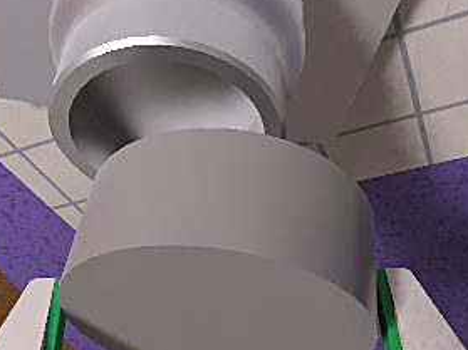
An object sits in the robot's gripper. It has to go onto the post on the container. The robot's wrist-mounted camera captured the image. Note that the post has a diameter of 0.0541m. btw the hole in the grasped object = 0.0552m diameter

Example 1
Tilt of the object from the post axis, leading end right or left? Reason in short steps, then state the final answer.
Leading end at [230, 223]
20 mm back along its center line: [216, 312]
If it were straight, that would be at [226, 311]
The difference has a component of 9.6 px left
At about 5.39 px/mm, that's 9.6 / 5.39 = 1.8 mm
Its rear end leans asin(1.8 / 20) = 5° that way, so its leading end points right
Answer: Right
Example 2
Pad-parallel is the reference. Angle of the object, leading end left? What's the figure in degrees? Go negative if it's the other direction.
-9
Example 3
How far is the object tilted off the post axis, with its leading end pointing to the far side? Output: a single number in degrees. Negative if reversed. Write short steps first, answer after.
If it were straight, the object would be seen about 55° from end-on
It's seen about 57° from end-on
Its rear end leans 57 - 55 = 2° to the far side, so its leading end points to the near side
Answer: -2
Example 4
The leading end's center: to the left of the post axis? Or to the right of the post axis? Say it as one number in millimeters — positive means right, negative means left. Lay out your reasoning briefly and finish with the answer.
Leading end at [230, 223], post at [167, 137]
Gap along the axis ≈ 22.2 mm
Pushed straight on, it lands at [233, 143]
Its miss has a component of 66.4 px right
Scale that way ≈ 4.38 px/mm
Offset = 66.4 / 4.38 = 15.2 mm
Answer: 15.2
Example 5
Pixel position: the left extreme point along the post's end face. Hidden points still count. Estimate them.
[52, 127]
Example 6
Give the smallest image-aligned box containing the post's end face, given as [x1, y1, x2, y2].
[51, 44, 280, 205]
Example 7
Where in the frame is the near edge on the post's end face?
[168, 45]
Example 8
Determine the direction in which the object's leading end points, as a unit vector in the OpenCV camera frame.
[0.13, -0.80, 0.58]
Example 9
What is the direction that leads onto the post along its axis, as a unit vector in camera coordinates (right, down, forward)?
[0.04, -0.79, 0.61]
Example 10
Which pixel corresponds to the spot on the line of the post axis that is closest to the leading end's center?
[156, 216]
